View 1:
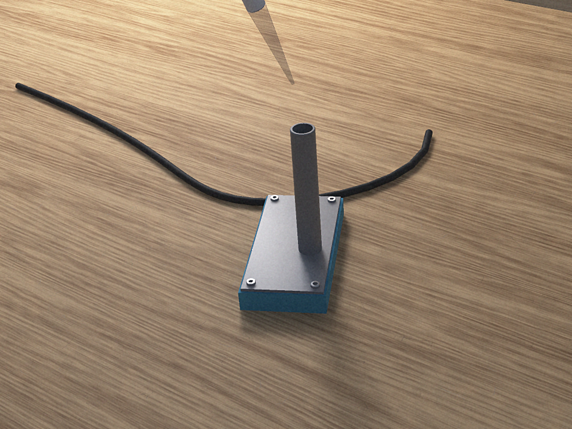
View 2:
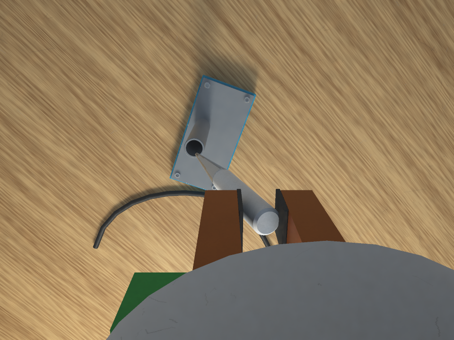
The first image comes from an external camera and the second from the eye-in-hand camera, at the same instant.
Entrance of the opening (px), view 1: [302, 128]
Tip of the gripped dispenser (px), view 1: [292, 83]
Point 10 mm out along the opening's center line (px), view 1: [301, 113]
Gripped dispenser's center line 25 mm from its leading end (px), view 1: [275, 46]
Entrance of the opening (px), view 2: [194, 148]
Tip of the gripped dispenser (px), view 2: [196, 154]
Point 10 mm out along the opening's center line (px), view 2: [192, 151]
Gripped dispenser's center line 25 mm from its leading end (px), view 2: [208, 165]
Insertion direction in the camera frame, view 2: [0.00, -0.31, 0.95]
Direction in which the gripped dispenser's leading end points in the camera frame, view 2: [-0.33, -0.29, 0.90]
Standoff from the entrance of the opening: 31.1 mm
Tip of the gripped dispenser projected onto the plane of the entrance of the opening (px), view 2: [200, 142]
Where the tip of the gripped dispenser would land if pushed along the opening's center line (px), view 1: [296, 132]
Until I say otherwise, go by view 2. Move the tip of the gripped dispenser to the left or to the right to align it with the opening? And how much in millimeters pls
Left, 4.5 mm
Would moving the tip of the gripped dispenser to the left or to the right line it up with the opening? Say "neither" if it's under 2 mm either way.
Left
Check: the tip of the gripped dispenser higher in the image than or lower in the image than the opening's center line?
Higher
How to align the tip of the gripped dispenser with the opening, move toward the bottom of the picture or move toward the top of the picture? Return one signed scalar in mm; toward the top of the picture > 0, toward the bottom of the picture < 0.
-4.0
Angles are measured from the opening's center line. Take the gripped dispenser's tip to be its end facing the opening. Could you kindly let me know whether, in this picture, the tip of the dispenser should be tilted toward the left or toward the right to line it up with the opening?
The tip should be tilted toward the right.
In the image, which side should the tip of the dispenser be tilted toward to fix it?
Right
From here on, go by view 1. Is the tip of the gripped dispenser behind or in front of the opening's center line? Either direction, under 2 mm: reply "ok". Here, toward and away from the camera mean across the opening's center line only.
In front
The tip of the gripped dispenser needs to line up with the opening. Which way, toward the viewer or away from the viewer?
Away
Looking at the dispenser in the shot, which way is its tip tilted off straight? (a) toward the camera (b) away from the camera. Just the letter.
b
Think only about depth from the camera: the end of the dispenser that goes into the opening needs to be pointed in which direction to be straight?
Toward the camera
